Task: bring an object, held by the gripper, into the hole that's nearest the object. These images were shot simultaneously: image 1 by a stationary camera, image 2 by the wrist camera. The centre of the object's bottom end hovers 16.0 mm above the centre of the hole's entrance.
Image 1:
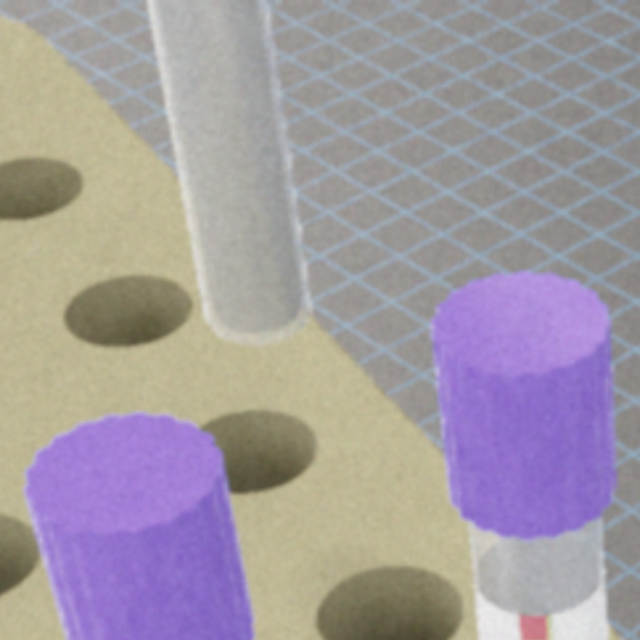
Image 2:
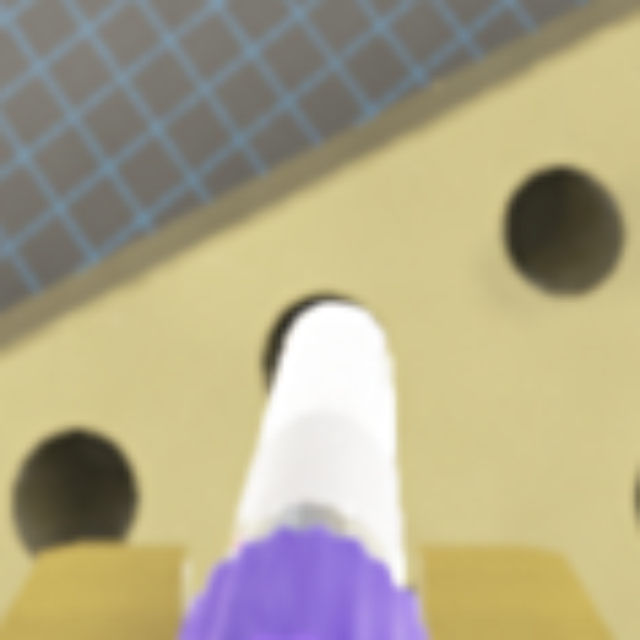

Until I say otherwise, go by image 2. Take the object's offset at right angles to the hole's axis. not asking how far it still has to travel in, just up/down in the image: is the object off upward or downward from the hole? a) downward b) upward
b
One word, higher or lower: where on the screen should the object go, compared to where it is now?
lower
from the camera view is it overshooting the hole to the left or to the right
to the right
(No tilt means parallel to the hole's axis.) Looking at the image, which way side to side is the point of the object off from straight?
Right
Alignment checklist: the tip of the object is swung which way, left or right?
right
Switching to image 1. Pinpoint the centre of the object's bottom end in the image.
(259, 319)
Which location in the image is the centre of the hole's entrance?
(249, 451)
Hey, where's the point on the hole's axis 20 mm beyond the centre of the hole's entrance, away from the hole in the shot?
(217, 280)
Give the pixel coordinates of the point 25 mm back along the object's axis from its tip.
(219, 69)
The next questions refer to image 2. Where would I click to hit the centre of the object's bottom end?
(336, 359)
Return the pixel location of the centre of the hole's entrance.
(324, 362)
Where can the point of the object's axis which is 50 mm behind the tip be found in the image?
(320, 517)
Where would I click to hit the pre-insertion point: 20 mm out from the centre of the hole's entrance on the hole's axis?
(327, 407)
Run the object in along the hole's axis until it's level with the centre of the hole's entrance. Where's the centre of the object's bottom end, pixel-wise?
(333, 328)
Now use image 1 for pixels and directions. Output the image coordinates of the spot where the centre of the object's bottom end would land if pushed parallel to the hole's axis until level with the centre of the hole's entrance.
(283, 454)
